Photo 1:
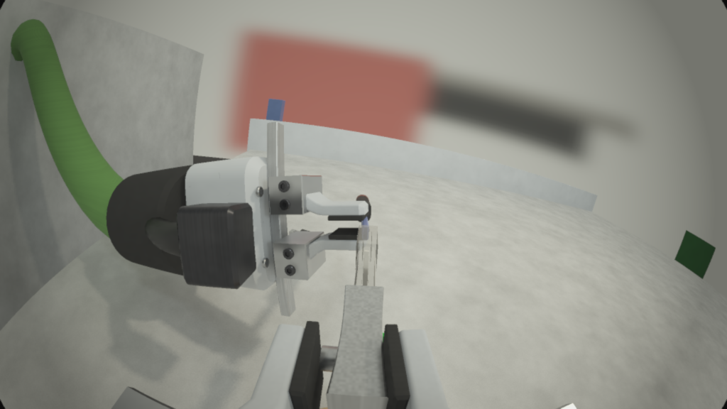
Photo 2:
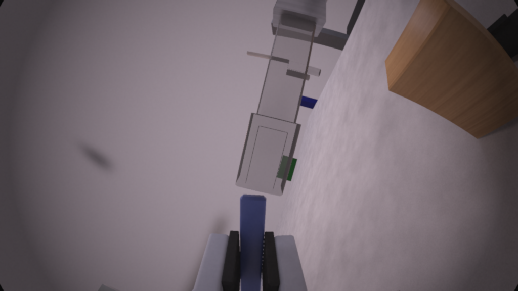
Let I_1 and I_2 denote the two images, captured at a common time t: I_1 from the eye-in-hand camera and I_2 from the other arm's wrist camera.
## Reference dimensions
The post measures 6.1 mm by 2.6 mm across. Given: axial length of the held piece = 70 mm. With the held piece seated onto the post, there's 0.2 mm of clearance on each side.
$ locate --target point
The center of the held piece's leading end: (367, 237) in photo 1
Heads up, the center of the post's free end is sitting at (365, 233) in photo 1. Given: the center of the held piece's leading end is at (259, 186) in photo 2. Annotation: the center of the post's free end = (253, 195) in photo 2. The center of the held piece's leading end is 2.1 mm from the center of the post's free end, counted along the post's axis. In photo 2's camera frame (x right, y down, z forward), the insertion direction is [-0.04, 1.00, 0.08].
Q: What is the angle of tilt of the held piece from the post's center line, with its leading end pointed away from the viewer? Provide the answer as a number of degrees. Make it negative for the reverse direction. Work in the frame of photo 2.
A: 3

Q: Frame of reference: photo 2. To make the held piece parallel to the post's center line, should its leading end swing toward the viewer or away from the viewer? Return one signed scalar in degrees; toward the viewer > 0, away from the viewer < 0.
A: 3

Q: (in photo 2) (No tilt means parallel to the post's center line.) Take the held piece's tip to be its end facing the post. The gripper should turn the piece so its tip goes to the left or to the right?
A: So the tip goes to the right.

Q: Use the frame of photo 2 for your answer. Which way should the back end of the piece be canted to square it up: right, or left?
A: It should be canted left.

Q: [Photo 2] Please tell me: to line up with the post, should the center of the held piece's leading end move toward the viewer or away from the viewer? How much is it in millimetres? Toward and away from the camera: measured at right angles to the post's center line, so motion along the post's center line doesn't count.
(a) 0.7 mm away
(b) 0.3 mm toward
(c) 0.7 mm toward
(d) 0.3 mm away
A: c

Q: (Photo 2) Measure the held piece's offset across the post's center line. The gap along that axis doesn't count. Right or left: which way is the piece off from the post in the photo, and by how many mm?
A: Right, 1.3 mm

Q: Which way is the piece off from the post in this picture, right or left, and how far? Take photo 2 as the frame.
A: Right, 1.3 mm
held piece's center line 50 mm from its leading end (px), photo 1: (361, 332)
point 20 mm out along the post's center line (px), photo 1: (367, 247)
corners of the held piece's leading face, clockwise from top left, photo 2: (239, 176), (280, 186), (282, 197), (234, 186)
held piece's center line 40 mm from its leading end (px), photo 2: (297, 24)
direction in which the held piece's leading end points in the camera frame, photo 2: [-0.23, 0.96, 0.14]
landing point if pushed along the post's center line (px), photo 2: (258, 194)
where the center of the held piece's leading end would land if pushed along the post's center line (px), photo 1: (367, 236)
